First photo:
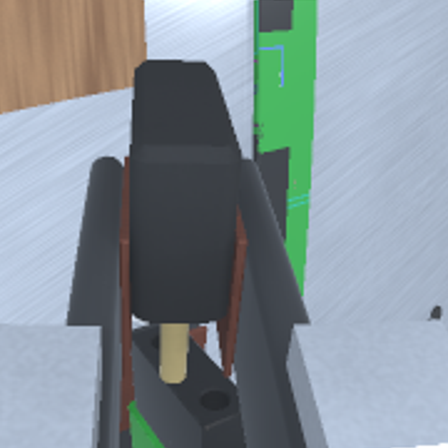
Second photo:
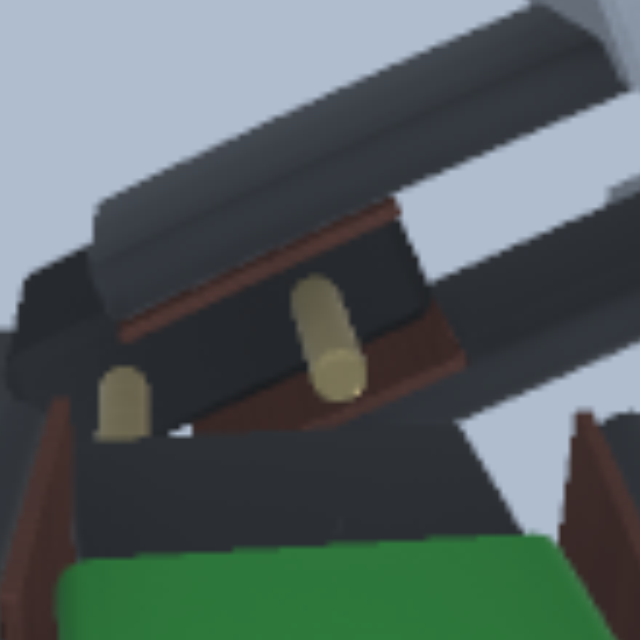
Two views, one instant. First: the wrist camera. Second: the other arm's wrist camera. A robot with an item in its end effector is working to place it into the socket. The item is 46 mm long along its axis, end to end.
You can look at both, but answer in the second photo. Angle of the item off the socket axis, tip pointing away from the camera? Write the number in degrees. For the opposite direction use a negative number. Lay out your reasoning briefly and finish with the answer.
Tip at [230, 428]
20 mm back along its center line: [217, 337]
If it were straight, that would be at [201, 332]
The difference has a component of 9.0 px farther from the camera
At about 10.12 px/mm, that's 9.0 / 10.12 = 0.9 mm
Its tail end leans asin(0.9 / 20) = 3° that way, so its tip points closer to the camera
Answer: -3
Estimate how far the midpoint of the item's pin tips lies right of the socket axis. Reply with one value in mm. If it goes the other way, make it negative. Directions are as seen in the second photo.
-1.3
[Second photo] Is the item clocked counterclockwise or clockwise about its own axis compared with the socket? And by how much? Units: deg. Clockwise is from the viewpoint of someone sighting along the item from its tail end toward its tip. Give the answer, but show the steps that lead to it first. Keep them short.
Across its tip, its midline runs from [99, 489] to [364, 367]
Matched to the socket, that would run from [82, 431] to [376, 426]
So it's rolled about 26° clockwise
Answer: clockwise, 26°
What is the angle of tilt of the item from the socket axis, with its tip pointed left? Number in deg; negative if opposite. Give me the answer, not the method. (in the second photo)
+3
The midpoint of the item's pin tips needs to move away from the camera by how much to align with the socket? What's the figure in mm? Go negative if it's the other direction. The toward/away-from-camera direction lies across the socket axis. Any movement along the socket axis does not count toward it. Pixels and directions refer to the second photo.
+2.9
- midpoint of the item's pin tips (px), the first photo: [170, 339]
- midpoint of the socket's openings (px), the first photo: [188, 368]
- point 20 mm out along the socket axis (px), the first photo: [186, 277]
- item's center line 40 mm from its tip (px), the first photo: [178, 131]
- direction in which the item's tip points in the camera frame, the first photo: [-0.03, 0.86, 0.51]
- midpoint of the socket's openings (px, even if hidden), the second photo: [267, 492]
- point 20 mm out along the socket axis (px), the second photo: [233, 384]
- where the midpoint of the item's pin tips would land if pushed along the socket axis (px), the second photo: [241, 465]
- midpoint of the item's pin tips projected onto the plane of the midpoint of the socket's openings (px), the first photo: [171, 366]
